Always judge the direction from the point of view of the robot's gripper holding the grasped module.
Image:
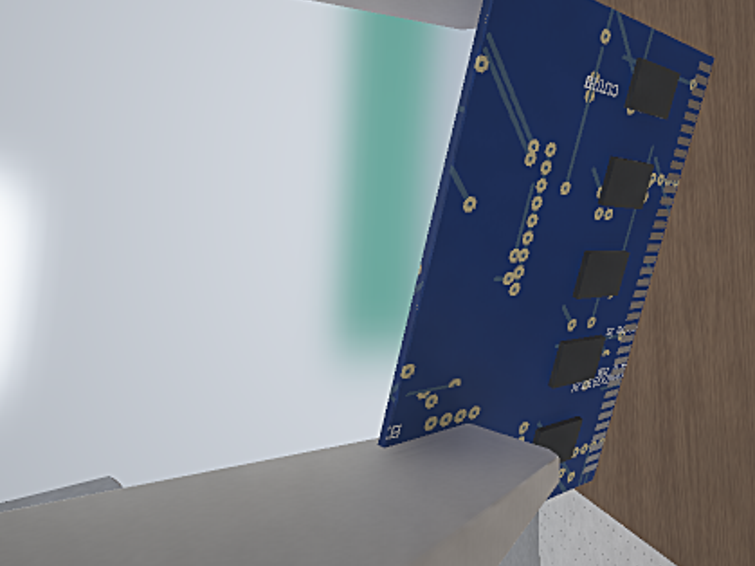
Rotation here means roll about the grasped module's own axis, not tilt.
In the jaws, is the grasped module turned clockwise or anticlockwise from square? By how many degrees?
Clockwise, 18 degrees
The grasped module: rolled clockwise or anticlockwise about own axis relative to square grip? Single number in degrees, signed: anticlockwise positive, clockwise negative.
-18
